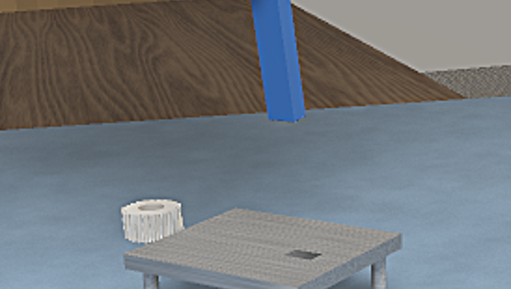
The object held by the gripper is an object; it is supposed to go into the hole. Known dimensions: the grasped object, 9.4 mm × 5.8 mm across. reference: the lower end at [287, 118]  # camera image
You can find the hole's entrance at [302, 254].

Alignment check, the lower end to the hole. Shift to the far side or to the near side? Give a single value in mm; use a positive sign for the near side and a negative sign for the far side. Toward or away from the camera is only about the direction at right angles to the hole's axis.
-2.3
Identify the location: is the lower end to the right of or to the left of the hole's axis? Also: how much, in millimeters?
Left, 2.5 mm
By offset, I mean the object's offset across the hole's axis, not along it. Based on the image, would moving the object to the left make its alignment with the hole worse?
Yes
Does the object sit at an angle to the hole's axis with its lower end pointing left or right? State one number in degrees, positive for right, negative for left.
+5
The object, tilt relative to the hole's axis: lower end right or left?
Right
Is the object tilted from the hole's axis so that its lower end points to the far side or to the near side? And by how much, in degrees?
Far side, 6 deg
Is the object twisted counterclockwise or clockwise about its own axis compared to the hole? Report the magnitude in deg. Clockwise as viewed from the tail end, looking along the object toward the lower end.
0 deg
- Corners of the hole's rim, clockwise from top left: [283, 255], [295, 249], [322, 253], [310, 259]
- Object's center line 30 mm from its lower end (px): [272, 14]
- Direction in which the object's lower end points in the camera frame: [0.12, 0.85, 0.51]
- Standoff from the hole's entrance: 42.5 mm
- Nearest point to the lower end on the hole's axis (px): [295, 116]
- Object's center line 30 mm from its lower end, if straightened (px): [281, 11]
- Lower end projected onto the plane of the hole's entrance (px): [294, 257]
